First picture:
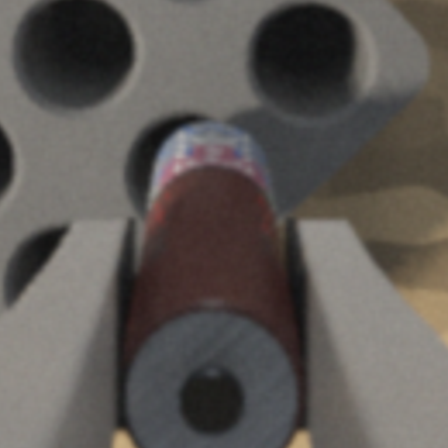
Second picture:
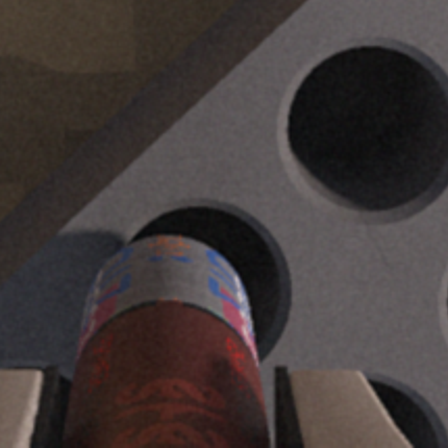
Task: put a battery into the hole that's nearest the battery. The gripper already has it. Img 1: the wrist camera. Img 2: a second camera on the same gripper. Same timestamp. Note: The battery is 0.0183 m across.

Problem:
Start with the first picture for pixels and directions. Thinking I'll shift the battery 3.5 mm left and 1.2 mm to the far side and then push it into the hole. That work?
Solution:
Yes. It's already straight, so go ahead.
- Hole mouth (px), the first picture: (190, 174)
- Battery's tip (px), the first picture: (211, 178)
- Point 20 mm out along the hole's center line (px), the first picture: (187, 219)
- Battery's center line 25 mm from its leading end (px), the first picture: (211, 238)
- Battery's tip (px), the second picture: (166, 316)
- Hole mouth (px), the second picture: (197, 292)
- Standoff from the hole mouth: 5.1 mm
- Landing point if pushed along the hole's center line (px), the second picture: (166, 302)
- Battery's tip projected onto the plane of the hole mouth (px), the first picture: (211, 167)
